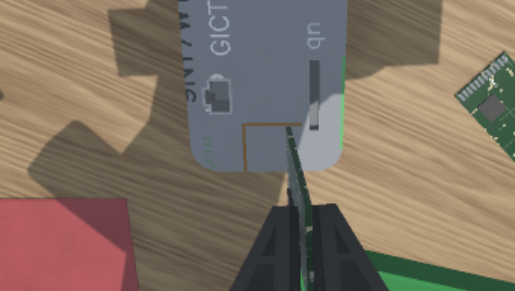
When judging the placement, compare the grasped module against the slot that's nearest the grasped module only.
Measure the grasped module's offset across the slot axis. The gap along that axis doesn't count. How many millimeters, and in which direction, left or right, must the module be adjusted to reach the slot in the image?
9 mm, right

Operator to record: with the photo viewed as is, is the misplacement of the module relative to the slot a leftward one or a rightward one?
Leftward

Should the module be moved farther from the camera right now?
Yes

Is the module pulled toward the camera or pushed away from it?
pulled

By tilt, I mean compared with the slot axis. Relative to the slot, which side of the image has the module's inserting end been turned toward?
Left
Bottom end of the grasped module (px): (289, 170)
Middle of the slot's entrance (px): (314, 96)
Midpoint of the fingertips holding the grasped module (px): (305, 224)
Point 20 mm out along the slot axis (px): (316, 113)
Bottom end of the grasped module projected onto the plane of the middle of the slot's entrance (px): (290, 86)
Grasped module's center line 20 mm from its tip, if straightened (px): (289, 201)
